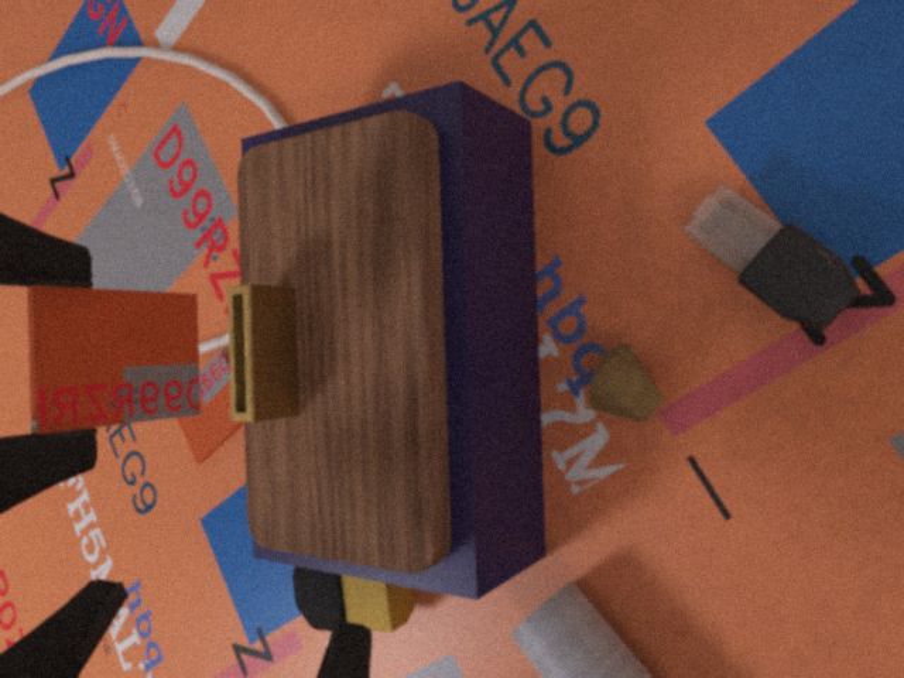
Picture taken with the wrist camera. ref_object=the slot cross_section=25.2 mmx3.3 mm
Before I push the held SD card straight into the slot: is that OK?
Yes. It's lined up and straight, so slide it straight in.
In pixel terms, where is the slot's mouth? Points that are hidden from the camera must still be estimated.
[239, 353]
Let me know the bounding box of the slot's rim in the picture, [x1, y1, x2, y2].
[232, 293, 246, 413]
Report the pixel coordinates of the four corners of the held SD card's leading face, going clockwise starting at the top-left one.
[190, 294], [197, 293], [201, 414], [194, 414]
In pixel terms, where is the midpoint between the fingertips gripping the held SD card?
[88, 358]
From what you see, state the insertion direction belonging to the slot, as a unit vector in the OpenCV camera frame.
[0.54, -0.01, 0.84]
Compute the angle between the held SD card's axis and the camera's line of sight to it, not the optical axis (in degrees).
52°
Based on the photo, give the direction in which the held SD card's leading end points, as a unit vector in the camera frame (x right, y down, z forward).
[0.54, -0.01, 0.84]
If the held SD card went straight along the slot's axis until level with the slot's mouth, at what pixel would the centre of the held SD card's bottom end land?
[238, 353]
